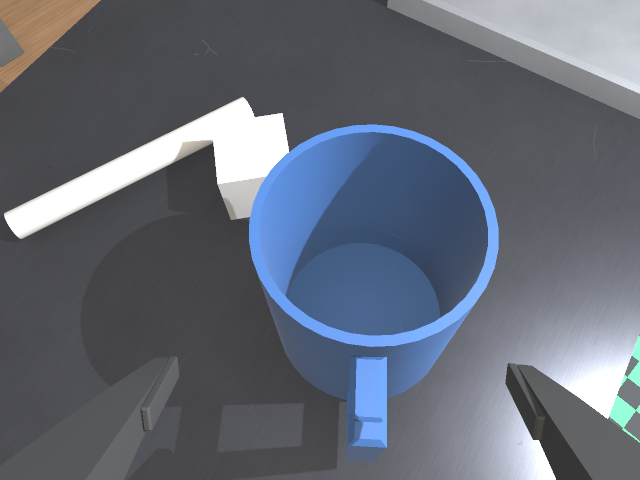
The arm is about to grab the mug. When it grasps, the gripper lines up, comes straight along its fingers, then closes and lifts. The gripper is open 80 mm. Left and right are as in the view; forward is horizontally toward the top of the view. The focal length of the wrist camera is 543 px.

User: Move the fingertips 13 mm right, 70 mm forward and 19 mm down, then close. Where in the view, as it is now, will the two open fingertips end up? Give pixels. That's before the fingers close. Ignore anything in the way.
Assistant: [254, 169] and [496, 171]

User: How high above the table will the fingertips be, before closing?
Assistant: 111 mm

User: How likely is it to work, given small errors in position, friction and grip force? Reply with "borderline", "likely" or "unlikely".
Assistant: unlikely
